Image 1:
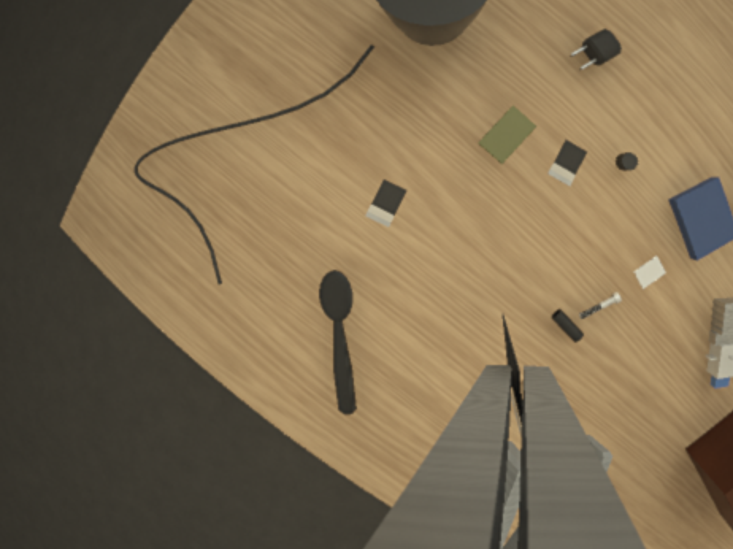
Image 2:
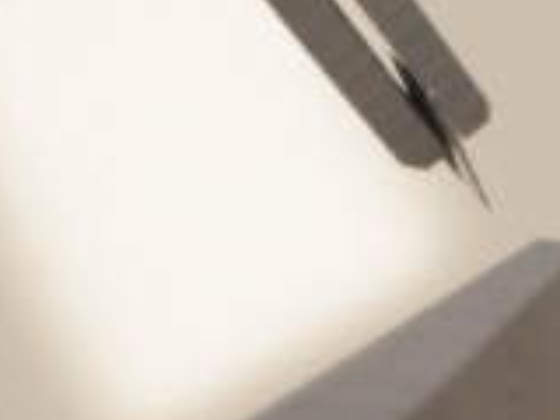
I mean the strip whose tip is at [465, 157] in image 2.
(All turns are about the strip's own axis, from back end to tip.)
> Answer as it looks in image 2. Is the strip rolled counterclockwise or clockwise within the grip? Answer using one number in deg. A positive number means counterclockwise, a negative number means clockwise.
-13
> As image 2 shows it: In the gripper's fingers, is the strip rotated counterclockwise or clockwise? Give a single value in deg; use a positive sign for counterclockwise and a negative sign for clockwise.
-13
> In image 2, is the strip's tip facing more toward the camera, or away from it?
Toward
